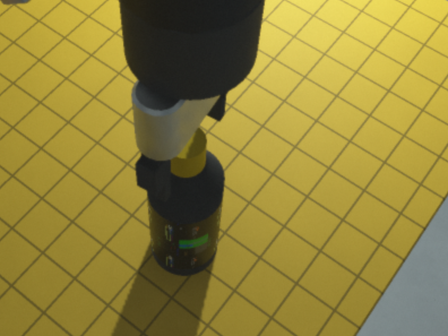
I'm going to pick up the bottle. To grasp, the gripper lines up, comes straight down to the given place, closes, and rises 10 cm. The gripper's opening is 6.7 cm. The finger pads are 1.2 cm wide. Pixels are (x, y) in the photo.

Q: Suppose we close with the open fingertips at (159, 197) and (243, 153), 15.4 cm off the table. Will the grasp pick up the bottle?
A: No.
